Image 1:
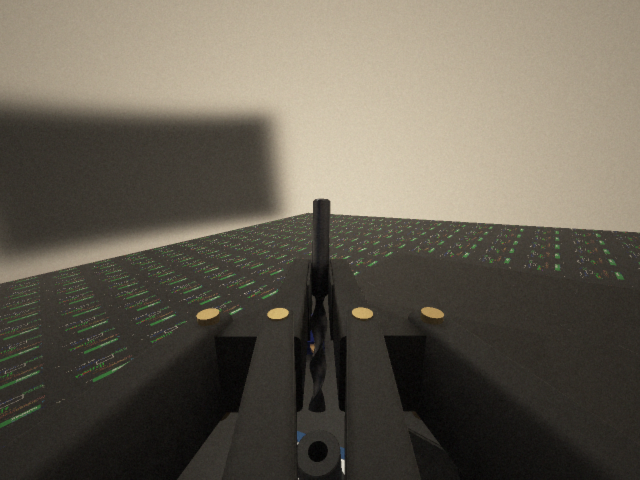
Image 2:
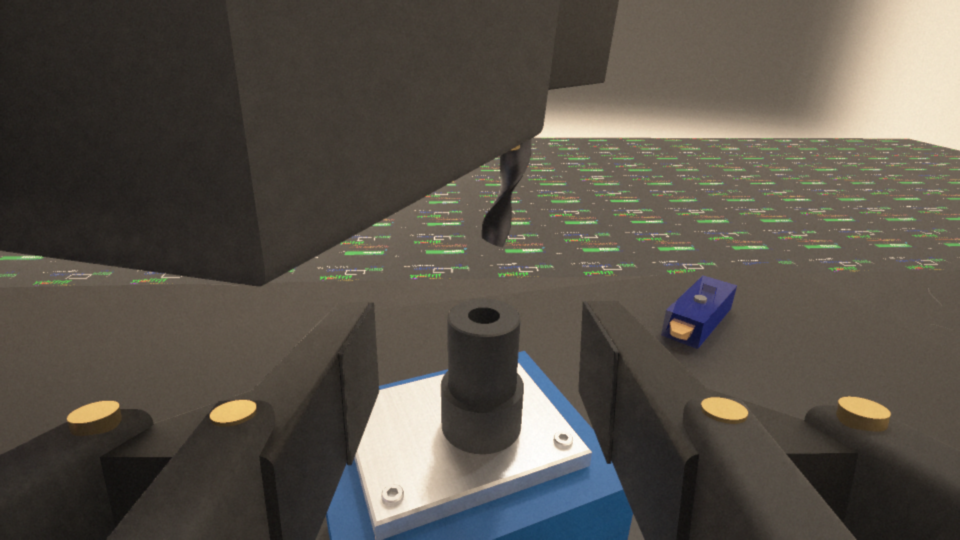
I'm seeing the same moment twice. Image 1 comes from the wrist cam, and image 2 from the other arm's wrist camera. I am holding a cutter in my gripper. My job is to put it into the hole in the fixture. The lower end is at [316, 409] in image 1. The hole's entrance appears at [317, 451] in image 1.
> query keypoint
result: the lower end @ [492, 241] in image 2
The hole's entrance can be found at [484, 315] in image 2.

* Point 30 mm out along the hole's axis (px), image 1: [311, 390]
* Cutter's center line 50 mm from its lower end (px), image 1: [319, 280]
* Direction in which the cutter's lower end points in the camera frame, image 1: [-0.02, 1.00, 0.03]
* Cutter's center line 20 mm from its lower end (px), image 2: [515, 156]
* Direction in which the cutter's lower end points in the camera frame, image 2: [-0.24, 0.92, 0.32]
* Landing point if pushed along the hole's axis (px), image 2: [489, 315]
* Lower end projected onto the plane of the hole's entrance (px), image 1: [320, 448]
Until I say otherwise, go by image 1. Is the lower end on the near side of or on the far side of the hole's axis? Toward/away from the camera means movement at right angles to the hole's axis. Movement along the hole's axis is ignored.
Far side
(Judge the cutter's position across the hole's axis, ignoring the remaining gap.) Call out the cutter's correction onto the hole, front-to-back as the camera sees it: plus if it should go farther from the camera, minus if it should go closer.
-0.8 mm
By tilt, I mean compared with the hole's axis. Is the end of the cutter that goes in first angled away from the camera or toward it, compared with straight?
toward
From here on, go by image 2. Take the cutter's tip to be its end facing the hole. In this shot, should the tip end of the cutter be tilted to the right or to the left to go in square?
It should be tilted to the right.
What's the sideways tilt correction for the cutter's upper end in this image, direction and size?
Left, 13°
